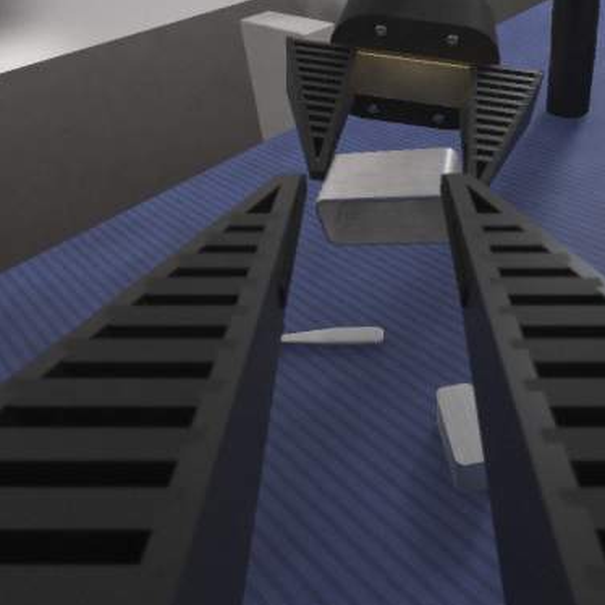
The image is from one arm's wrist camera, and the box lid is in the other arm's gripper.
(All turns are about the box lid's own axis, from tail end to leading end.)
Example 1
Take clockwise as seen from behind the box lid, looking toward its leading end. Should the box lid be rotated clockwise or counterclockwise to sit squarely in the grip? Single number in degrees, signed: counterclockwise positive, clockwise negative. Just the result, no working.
+17
